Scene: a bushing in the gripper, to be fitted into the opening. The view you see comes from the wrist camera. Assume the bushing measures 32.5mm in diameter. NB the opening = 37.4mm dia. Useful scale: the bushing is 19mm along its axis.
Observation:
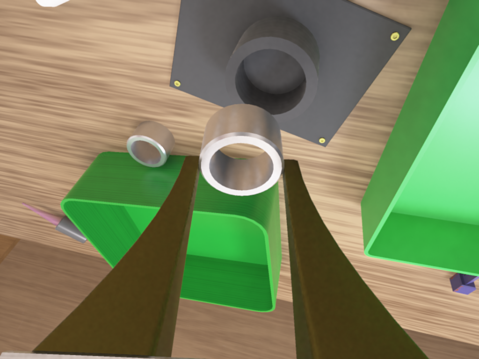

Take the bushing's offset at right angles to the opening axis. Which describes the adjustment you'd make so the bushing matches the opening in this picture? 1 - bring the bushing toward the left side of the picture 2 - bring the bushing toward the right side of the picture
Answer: 2
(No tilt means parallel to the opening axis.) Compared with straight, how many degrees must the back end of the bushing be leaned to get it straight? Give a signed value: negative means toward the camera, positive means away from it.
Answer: +5°
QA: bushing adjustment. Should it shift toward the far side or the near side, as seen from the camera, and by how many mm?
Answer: Near side, 1.1 mm
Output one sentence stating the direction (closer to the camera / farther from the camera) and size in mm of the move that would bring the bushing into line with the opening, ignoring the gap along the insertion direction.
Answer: Move it 1.1 mm closer to the camera.
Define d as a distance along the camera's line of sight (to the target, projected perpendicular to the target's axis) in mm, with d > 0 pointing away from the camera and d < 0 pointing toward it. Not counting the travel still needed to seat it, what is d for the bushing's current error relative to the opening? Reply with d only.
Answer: 1.1
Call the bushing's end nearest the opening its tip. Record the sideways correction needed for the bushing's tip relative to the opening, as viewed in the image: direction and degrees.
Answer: Right, 10°
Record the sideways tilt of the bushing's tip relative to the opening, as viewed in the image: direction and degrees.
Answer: Left, 10°
